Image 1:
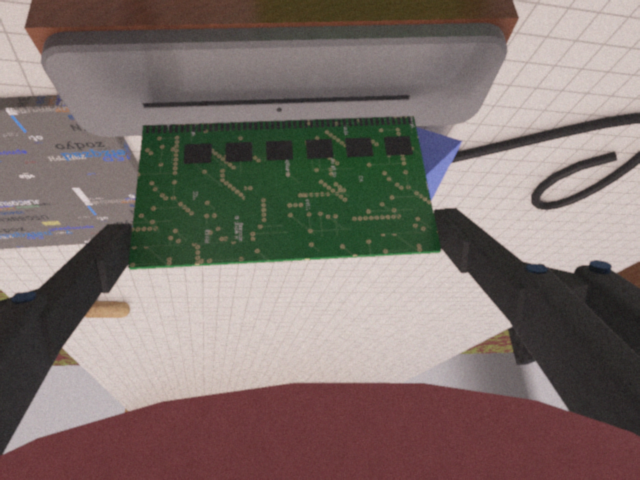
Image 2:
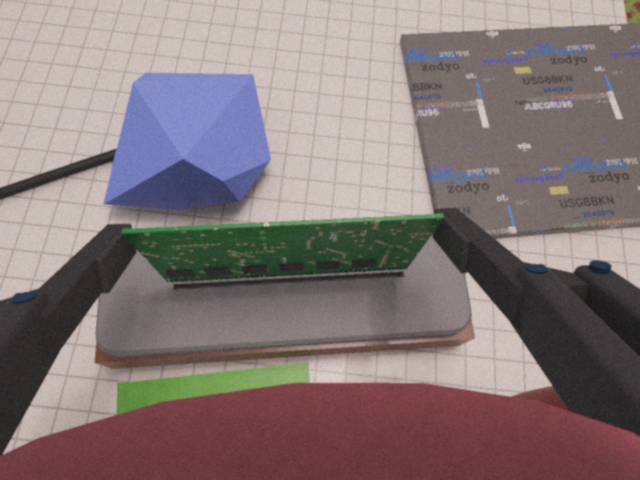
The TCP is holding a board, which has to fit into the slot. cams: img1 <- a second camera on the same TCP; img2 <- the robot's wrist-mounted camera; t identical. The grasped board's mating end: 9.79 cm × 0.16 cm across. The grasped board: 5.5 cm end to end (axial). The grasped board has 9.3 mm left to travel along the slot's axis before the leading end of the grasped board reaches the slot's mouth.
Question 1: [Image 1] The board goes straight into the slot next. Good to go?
Yes. It's lined up and straight, so slide it straight in.
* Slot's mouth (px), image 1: (278, 101)
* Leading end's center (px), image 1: (281, 121)
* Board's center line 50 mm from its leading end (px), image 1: (287, 245)
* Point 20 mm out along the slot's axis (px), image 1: (280, 145)
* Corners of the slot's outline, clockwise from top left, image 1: (146, 103), (405, 95), (404, 100), (148, 108)
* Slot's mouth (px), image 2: (290, 280)
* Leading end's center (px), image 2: (289, 274)
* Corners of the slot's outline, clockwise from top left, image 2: (177, 283), (399, 271), (400, 277), (177, 289)
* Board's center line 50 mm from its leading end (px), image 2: (286, 229)
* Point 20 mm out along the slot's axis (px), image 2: (289, 266)
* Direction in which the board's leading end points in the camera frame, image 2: [-0.04, 0.35, 0.94]
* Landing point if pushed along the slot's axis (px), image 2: (289, 280)
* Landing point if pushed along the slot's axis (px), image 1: (280, 101)
